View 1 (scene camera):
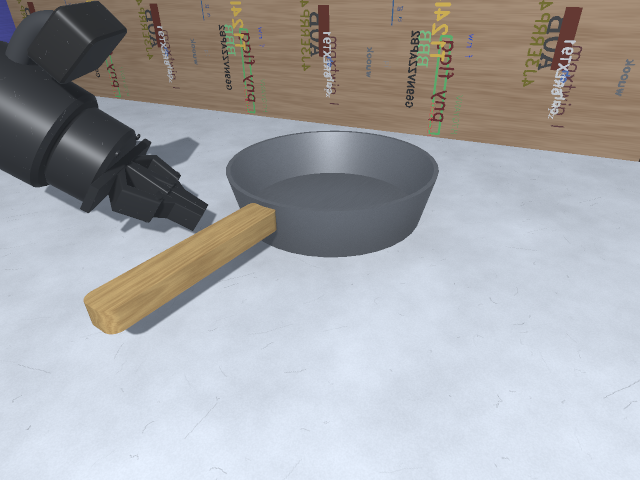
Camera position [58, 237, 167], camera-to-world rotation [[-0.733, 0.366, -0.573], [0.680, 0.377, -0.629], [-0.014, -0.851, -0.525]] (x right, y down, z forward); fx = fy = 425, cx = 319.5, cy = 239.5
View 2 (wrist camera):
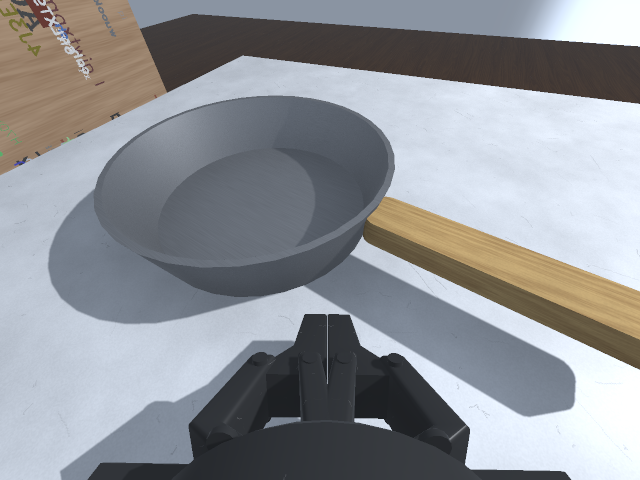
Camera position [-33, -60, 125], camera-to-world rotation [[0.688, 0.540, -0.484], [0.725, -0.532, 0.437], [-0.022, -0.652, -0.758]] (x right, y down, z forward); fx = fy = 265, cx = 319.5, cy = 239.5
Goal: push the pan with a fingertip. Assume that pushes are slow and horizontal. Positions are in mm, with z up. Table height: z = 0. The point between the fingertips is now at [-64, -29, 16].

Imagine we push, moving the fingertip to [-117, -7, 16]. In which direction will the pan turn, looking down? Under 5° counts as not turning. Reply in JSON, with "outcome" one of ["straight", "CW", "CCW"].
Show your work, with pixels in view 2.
The push goes from [327, 330] to [288, 236].
In view 2, it goes mostly up.
The center of mass is at [270, 194].
The push's line passes through the center of mass.
Pushing up, through the center of mass, slides it with almost no turn.
Answer: {"outcome": "straight"}

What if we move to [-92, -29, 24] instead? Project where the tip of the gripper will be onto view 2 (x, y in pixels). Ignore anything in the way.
[283, 280]

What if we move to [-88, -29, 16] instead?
[291, 295]
